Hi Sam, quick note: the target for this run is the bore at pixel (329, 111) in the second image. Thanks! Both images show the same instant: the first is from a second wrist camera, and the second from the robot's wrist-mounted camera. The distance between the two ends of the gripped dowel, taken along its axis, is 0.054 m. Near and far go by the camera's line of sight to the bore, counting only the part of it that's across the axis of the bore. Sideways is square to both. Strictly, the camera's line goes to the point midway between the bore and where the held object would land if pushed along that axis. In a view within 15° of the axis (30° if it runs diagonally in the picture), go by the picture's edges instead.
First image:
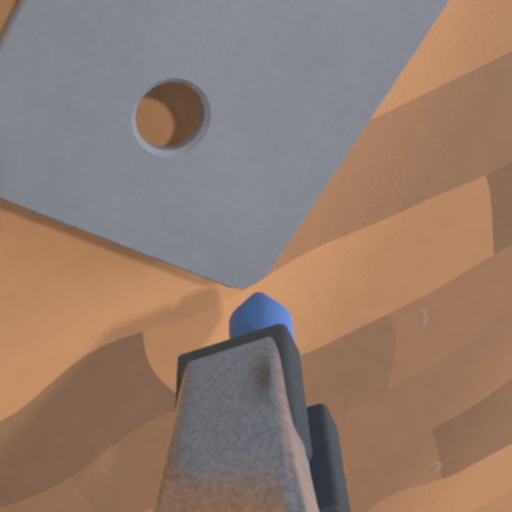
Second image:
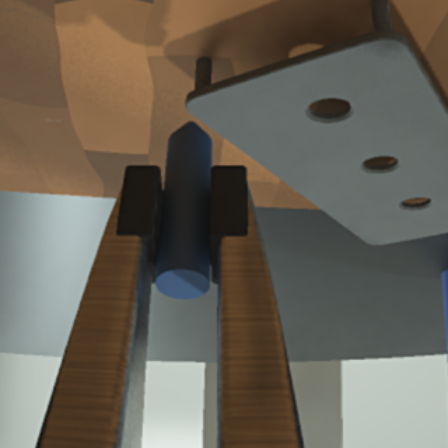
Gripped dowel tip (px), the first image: (258, 298)
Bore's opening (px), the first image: (172, 118)
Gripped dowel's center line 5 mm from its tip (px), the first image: (259, 314)
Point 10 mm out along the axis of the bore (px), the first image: (187, 139)
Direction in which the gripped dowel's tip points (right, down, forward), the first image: [-0.05, -0.62, 0.78]
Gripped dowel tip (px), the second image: (191, 125)
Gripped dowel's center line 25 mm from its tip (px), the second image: (187, 190)
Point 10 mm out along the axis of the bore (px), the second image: (331, 140)
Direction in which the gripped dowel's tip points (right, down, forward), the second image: [0.00, -0.70, 0.71]
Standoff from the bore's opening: 7 mm
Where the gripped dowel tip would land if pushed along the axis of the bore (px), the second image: (192, 104)
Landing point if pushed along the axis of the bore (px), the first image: (246, 281)

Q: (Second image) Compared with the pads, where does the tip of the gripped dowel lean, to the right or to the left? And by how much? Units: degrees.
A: 0 degrees

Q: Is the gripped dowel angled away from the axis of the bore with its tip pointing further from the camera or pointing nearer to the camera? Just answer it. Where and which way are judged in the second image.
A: Further

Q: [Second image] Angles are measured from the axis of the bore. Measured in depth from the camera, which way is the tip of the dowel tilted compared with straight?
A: Away from the camera

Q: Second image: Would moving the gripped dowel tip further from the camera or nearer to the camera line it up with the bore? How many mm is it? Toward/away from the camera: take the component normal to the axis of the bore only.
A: 4 mm further

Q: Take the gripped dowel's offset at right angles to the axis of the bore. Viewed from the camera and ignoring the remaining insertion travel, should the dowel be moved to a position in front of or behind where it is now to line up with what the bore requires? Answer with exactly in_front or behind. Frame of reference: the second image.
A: behind

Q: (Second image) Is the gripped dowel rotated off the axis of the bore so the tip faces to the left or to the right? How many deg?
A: 3 degrees left

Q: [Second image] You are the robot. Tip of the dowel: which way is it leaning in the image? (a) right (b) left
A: b
